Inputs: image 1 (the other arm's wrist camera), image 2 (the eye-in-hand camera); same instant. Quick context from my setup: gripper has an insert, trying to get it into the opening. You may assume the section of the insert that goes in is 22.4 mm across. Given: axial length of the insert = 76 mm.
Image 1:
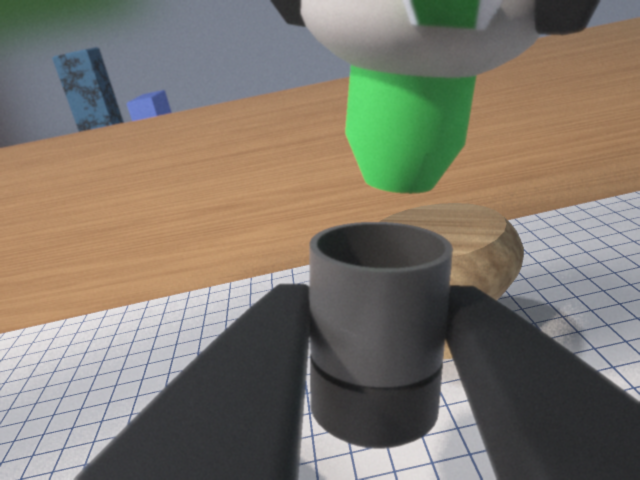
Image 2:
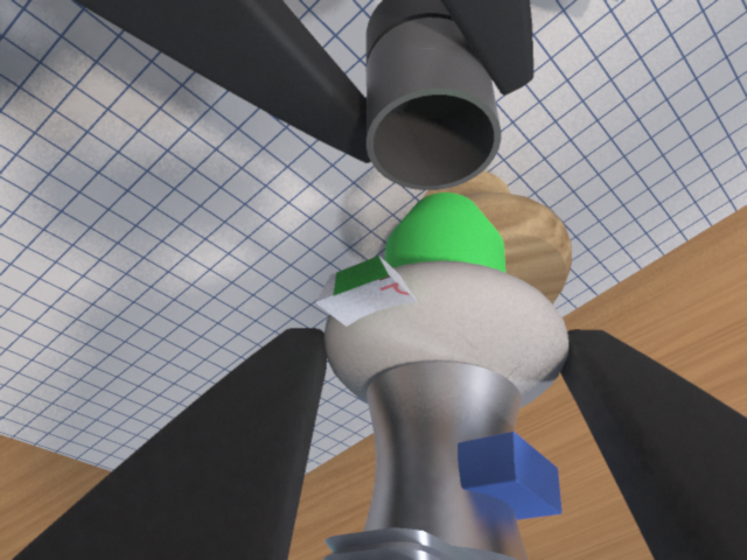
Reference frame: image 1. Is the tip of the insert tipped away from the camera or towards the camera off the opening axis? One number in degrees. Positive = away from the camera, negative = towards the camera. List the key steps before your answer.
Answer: If it were straight, the insert would be seen about 76° from end-on
It's seen about 73° from end-on
Its tail end leans 76 - 73 = 3° towards the camera, so its tip points away from the camera
Answer: 3
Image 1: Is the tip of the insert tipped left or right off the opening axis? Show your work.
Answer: Tip at [399, 182]
30 mm back along its center line: [419, 16]
If it were straight, that would be at [407, 16]
The difference has a component of 12.0 px right
At about 5.79 px/mm, that's 12.0 / 5.79 = 2.1 mm
Its tail end leans asin(2.1 / 30) = 4° that way, so its tip points left
Answer: Left
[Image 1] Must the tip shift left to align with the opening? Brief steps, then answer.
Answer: Tip at [399, 182], opening at [380, 243]
Gap along the axis ≈ 8.8 mm
Pushed straight in, it lands at [397, 225]
Its miss has a component of 15.8 px right
Scale that way ≈ 5.29 px/mm
Offset = 15.8 / 5.29 = 3.0 mm
Answer: Yes
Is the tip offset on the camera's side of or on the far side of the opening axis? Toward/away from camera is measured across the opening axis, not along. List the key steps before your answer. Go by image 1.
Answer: Image 1: tip at [399, 182], opening at [380, 243]
Image 2: tip at [444, 216], opening at [433, 143]
Let g be the gap along the axis, d the offset away from image 1's camera, and s the offset to the right in image 1
s ≈ 3.0 mm
In image 1 it looks 12.0 mm out along the axis: 0.94 g + 0.35 d - 0.01 s = 12.0
In image 2 it looks 14.3 mm out along the axis: 0.68 g + 0.69 d + 0.25 s = 14.3
Solving: g = 8.7 mm, d = 11.1 mm
Answer: Far side
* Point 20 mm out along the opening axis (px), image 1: [384, 133]
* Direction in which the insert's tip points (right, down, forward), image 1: [-0.06, 0.92, 0.39]
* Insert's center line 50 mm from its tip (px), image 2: [442, 459]
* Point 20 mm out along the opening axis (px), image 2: [440, 222]
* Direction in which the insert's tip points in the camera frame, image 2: [0.07, -0.80, 0.59]
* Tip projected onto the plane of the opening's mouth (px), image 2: [441, 184]
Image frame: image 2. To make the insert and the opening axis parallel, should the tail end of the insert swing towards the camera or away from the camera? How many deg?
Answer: Away, 1°
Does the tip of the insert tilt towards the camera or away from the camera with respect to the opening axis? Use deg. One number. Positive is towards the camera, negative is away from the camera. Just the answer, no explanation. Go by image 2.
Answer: -1
